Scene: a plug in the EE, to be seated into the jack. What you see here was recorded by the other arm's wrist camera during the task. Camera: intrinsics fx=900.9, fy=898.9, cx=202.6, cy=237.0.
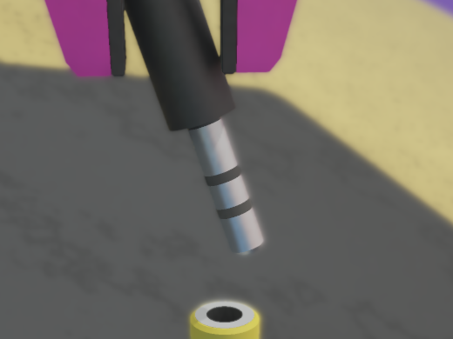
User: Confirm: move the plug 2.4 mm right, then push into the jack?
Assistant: No. That move goes the wrong way. Tilt the plug's tail end 19 degrees right and 5 degrees towards the camera, pivoting on its leading end. Shift the plug 2.4 mm left. Then slide it straight in.
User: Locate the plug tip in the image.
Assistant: [249, 250]
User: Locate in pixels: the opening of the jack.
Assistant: [224, 314]
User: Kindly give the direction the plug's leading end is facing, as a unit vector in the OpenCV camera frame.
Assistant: [0.33, 0.90, 0.27]
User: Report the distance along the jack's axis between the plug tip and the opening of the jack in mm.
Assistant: 7.4 mm
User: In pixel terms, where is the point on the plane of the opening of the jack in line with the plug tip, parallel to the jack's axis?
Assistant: [248, 316]
